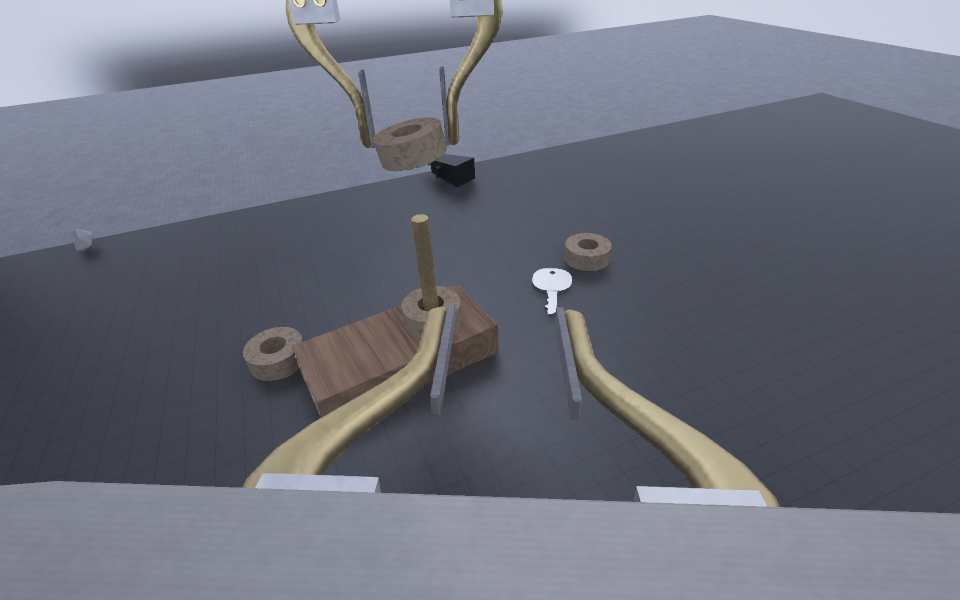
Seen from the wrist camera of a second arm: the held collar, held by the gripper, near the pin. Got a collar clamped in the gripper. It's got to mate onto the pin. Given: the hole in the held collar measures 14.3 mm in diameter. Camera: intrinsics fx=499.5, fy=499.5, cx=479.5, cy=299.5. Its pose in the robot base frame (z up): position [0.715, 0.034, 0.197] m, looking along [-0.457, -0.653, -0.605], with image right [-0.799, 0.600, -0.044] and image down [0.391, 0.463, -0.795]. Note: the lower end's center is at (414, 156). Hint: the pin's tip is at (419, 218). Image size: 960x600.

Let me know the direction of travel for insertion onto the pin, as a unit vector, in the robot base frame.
[0.00, 0.00, -1.00]
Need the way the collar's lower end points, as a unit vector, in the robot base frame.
[-0.13, 0.11, -0.98]
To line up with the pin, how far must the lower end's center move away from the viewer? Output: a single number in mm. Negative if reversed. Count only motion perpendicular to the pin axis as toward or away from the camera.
-12.7
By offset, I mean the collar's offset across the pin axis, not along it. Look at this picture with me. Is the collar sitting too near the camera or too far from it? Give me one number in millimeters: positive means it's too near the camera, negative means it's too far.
-12.7 mm
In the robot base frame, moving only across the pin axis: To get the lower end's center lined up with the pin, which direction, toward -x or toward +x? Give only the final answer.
+x
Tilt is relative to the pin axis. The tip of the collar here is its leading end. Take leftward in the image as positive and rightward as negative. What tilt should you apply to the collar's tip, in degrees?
10°
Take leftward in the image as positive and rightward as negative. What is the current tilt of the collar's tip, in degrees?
-10°
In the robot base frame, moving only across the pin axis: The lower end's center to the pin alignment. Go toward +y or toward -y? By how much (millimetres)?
+y, 10.6 mm
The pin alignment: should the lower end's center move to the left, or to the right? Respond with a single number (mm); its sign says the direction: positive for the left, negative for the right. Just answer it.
+1.2
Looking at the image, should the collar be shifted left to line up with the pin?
Yes
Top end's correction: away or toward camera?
toward
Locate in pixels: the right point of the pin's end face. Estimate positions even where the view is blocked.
(428, 217)
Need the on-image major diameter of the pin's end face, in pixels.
17 px
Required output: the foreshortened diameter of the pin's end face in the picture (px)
8 px
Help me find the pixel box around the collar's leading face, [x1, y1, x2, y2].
[381, 142, 447, 171]
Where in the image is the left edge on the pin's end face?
(411, 219)
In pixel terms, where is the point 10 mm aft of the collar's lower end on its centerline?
(407, 135)
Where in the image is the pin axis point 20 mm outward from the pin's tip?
(414, 178)
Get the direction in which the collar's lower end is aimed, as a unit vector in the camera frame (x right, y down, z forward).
[0.22, 0.78, 0.58]
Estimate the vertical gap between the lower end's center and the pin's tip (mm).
25.6 mm
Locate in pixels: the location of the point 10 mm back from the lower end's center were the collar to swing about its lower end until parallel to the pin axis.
(411, 135)
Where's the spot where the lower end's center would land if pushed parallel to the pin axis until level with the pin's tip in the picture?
(420, 206)
